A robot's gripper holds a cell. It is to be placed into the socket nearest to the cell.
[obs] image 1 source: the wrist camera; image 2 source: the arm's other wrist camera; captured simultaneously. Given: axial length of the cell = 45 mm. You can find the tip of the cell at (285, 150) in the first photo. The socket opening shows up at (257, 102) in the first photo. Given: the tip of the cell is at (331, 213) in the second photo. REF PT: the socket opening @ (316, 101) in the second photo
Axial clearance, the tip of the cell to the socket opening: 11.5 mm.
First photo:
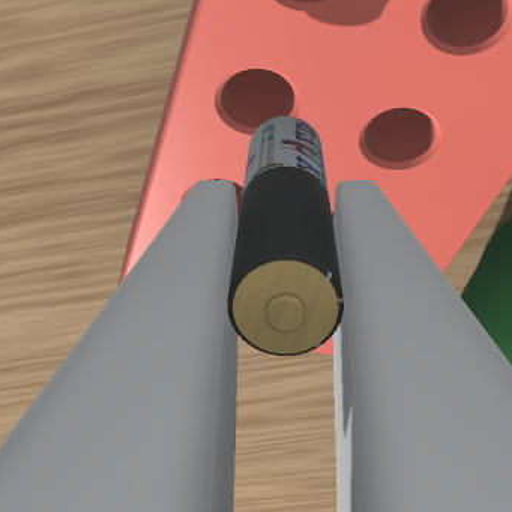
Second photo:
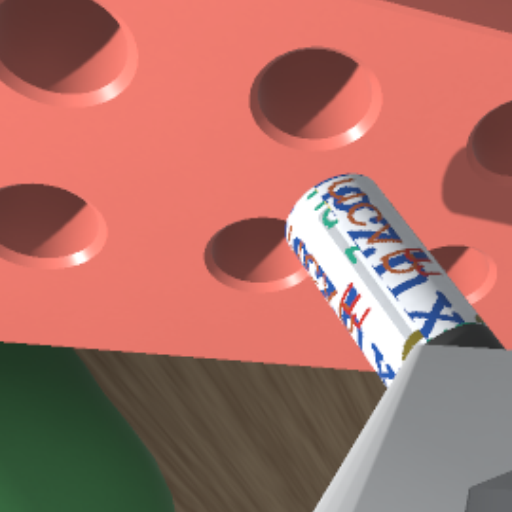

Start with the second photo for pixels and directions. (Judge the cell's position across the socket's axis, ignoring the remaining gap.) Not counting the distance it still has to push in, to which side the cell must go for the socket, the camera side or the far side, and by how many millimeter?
To the camera side, 4.4 mm.
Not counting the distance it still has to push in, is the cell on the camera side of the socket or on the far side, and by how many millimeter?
On the far side, 4.4 mm.
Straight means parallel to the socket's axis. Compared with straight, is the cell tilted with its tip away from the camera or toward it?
It's tilted with its tip toward the camera.
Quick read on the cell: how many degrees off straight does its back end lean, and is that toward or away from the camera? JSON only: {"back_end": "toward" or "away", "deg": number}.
{"back_end": "away", "deg": 1.8}
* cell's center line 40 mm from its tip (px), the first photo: (285, 286)
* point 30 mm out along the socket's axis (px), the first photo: (250, 247)
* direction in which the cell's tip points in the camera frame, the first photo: [0.00, -0.34, 0.94]
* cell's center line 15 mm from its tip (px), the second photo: (409, 318)
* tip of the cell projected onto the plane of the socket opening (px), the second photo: (320, 134)
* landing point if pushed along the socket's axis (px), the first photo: (285, 101)
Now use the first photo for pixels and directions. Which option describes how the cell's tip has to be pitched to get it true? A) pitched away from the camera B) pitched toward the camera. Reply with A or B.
B
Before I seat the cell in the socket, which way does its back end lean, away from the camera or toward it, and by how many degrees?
Toward the camera, by 22.1 degrees.
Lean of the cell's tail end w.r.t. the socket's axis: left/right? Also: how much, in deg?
left, 0.5 degrees
